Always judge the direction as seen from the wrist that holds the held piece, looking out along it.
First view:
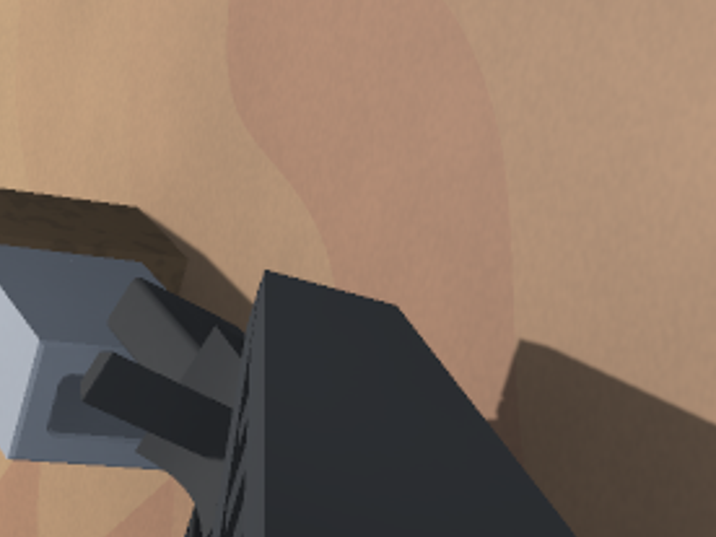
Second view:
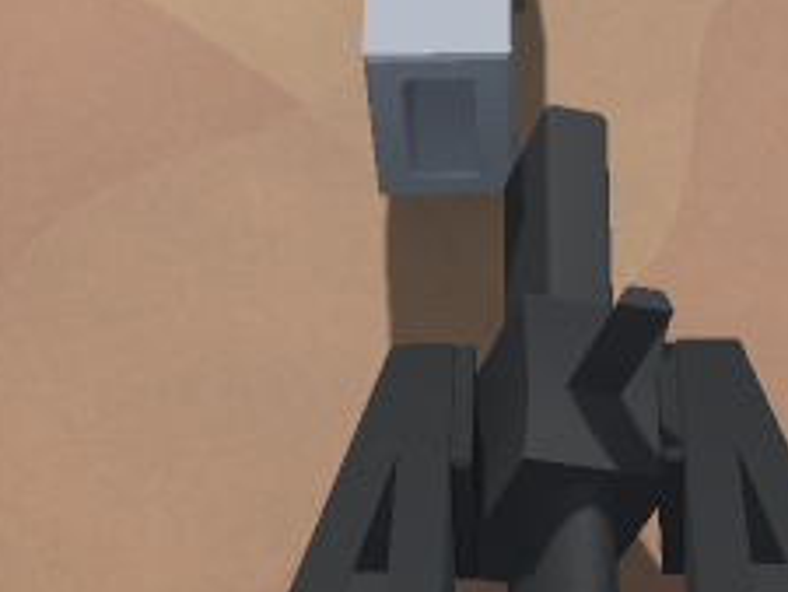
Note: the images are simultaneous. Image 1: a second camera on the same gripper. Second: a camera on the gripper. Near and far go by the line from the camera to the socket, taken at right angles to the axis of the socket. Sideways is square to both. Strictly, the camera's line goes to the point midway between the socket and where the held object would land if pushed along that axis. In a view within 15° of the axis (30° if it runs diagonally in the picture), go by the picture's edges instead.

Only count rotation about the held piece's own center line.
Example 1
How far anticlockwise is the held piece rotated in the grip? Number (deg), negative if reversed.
-18.5
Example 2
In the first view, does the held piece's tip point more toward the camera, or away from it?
Away
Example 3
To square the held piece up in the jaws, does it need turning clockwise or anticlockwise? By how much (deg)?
Anticlockwise, 18.5°
